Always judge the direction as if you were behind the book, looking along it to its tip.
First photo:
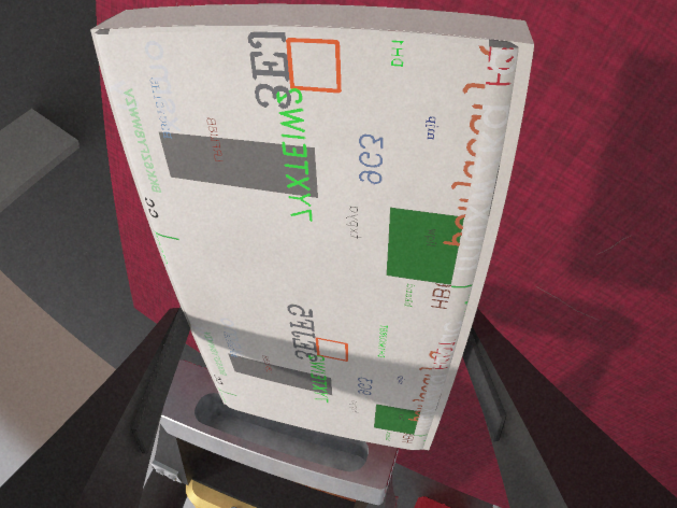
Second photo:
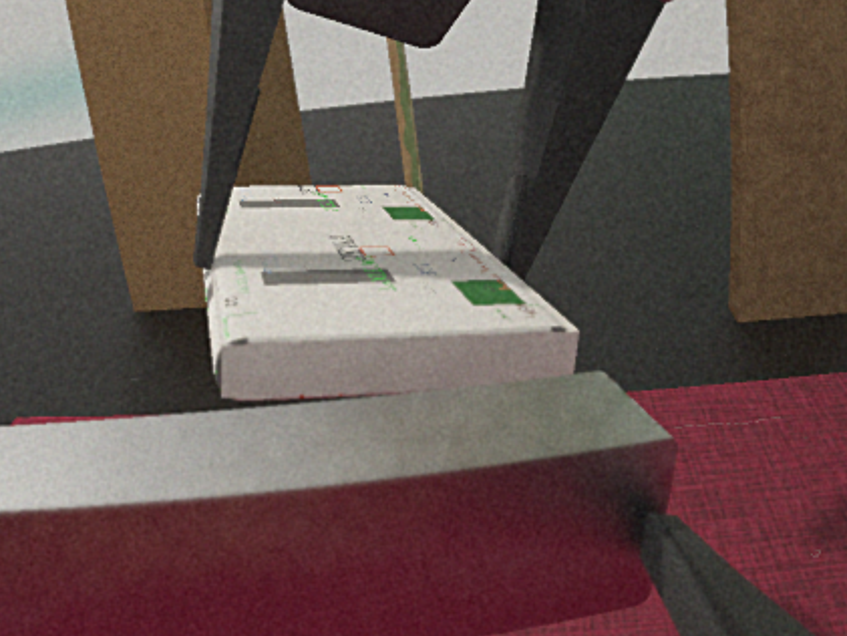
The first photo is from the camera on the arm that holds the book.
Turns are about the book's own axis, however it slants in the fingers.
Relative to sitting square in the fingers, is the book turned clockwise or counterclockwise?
Clockwise
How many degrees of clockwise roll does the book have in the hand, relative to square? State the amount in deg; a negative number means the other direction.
17
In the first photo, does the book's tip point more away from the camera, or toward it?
Away
